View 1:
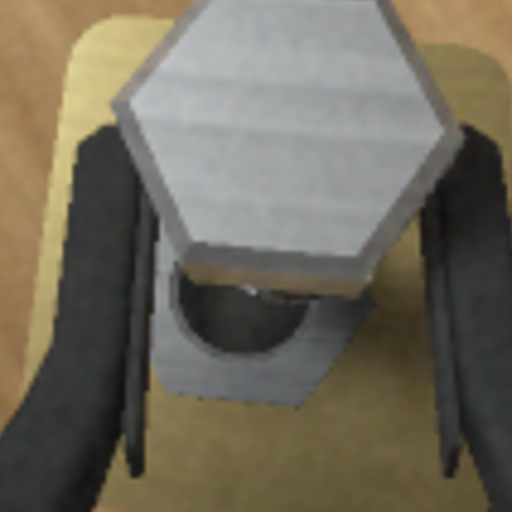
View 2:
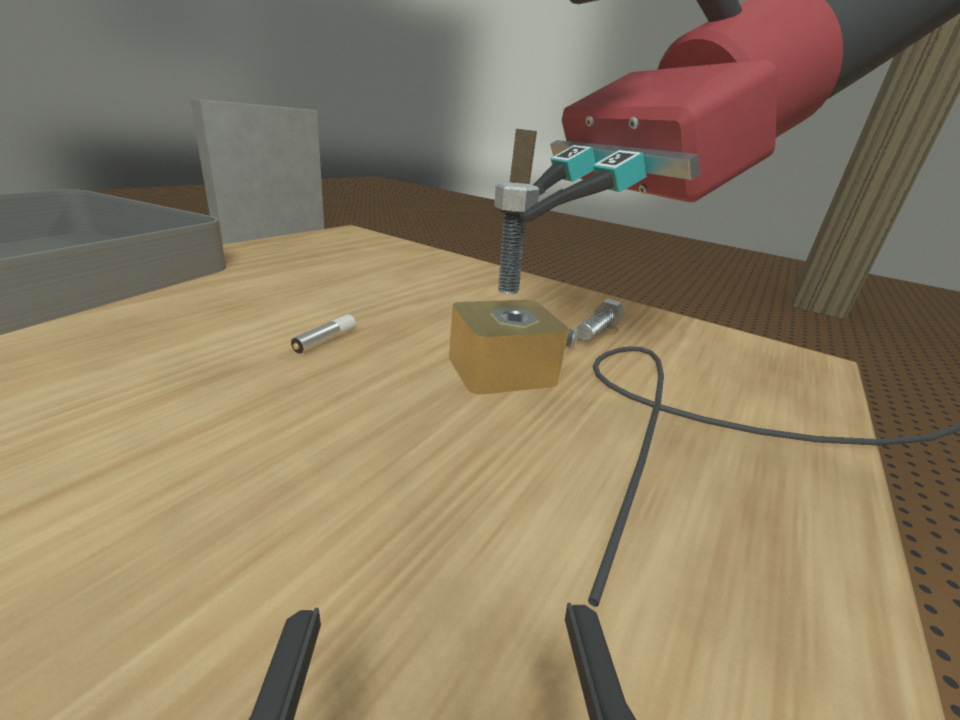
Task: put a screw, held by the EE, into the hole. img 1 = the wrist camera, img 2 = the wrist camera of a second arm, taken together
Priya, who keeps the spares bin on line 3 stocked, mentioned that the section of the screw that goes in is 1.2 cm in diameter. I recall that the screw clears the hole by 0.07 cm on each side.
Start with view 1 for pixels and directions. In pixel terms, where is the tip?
(288, 247)
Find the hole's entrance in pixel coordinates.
(243, 292)
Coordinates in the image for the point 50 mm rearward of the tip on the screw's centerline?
(286, 134)
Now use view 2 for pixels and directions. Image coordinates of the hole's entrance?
(515, 316)
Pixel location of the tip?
(508, 291)
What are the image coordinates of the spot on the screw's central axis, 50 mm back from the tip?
(516, 194)
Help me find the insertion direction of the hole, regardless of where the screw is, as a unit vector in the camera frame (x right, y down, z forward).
[-0.10, 0.88, 0.46]
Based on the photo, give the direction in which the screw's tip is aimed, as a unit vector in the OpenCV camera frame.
[-0.05, 0.89, 0.46]
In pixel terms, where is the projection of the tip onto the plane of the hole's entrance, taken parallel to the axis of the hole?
(505, 313)
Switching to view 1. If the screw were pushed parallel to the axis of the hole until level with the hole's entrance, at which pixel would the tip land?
(291, 261)
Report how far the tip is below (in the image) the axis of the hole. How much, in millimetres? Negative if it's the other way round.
-3.6
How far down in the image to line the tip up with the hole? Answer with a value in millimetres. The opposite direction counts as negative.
3.6
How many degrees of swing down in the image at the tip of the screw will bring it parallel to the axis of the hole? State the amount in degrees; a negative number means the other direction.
-2
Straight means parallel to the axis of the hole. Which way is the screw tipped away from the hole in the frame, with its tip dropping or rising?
dropping
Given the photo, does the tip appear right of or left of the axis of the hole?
Right
